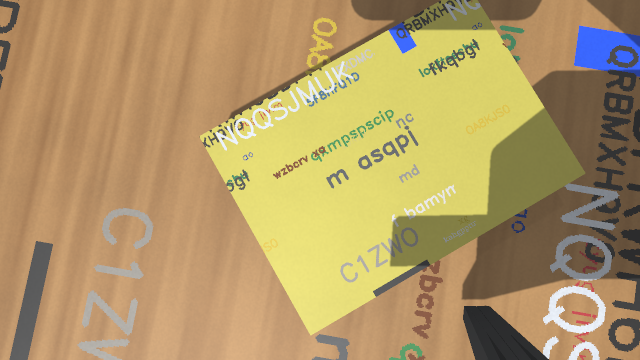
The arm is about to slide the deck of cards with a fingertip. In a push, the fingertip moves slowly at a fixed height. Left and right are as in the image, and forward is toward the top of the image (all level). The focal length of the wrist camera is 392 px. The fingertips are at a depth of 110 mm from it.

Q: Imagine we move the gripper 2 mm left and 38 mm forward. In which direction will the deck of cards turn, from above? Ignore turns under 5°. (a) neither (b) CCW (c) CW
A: b
